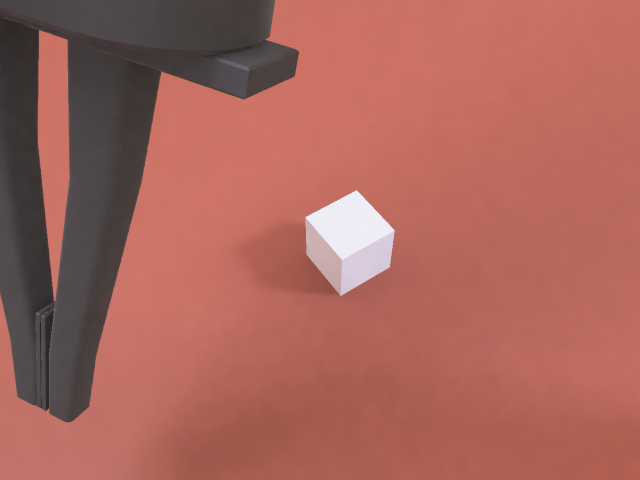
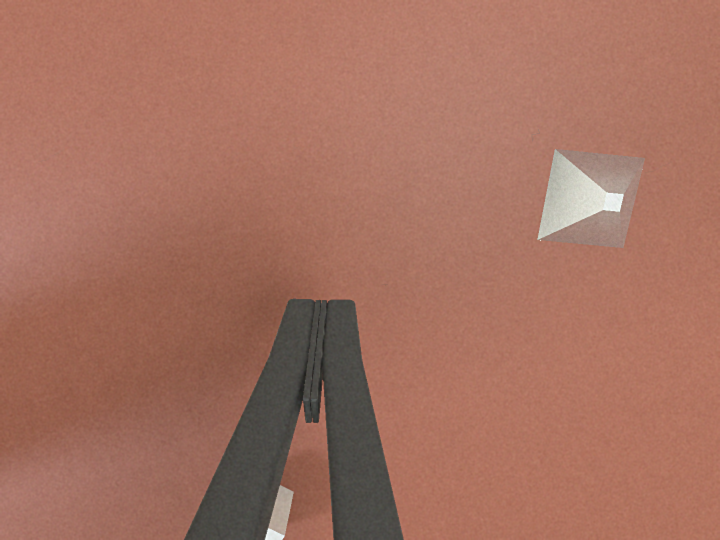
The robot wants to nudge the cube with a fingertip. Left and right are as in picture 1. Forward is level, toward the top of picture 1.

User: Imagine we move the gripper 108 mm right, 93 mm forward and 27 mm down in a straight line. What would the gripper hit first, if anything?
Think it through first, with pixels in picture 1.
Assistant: Path of the gripper's tip: (53, 399) to (397, 209)
Height above the table: 65 mm to 38 mm
Nothing is in the way.
Answer: Nothing
